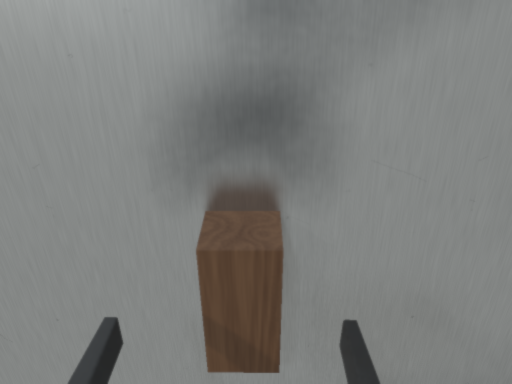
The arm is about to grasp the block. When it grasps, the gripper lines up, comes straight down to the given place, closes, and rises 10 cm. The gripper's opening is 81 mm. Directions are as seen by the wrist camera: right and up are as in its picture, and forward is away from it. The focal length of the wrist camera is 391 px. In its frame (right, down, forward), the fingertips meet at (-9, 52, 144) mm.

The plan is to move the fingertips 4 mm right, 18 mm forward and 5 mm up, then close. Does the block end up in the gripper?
No.

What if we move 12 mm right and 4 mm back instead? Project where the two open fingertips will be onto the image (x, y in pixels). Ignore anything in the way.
(150, 335) and (378, 338)

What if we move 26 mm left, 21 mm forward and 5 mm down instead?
(75, 325) and (267, 327)

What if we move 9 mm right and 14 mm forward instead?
(154, 318) and (354, 320)

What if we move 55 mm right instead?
(269, 331) and (490, 333)

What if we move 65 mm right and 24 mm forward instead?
(291, 311) and (480, 313)
